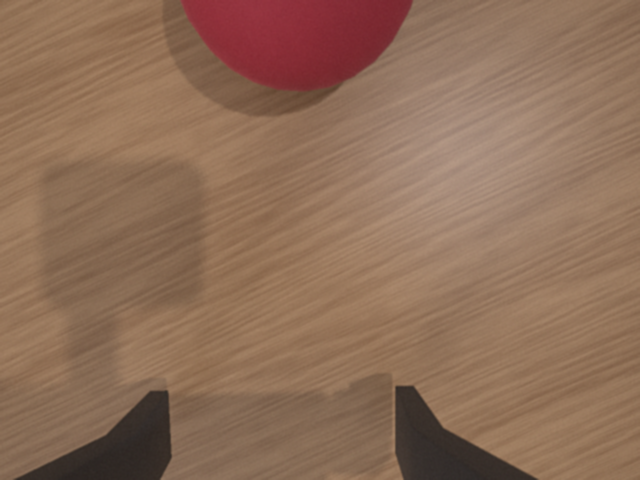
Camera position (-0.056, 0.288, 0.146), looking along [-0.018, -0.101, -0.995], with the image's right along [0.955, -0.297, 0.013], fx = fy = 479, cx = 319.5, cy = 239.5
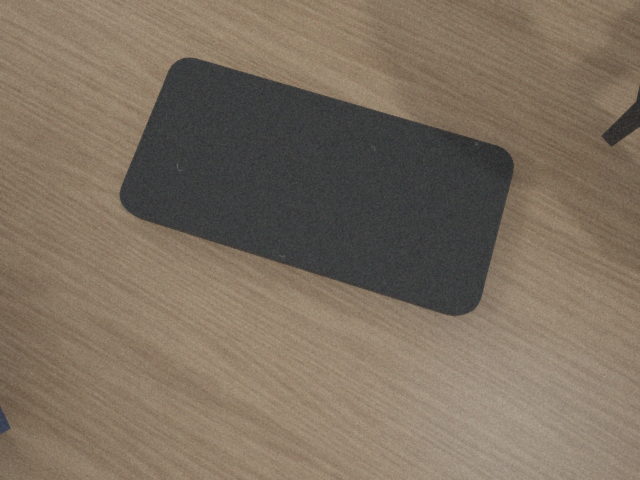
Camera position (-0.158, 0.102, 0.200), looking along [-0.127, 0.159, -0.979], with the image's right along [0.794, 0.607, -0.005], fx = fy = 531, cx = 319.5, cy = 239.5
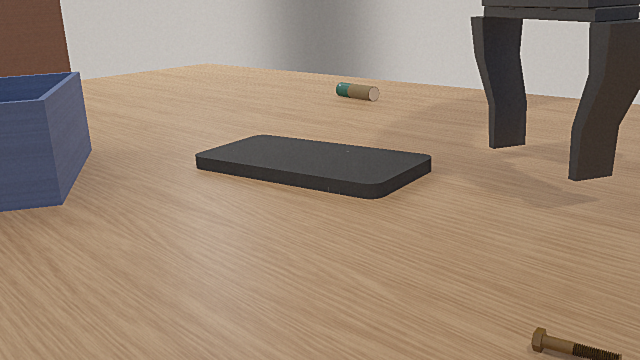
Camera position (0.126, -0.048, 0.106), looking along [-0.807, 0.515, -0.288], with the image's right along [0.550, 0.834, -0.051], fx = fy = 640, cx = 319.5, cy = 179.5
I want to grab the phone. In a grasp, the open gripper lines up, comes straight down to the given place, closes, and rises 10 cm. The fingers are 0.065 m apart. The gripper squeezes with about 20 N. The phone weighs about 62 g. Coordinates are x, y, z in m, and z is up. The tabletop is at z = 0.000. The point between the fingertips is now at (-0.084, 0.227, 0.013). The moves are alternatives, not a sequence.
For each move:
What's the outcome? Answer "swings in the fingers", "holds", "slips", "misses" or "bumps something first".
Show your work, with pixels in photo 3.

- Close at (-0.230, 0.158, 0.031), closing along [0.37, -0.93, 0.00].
Open fingertips: (256, 119) and (317, 101)
Their height above the table: 0.031 m
Way in: clear.
Between the pads: nothing. They close 0.023 m short of it.
Answer: misses

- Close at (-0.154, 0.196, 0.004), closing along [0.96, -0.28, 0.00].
Open fingertips: (390, 150) and (437, 176)
Their height above the table: 0.004 m
Way in: clear.
The fingers overlap it by 0.004 m from their tips.
They meet a corner or a slope.
That's too steep for friction to hold.
Answer: slips
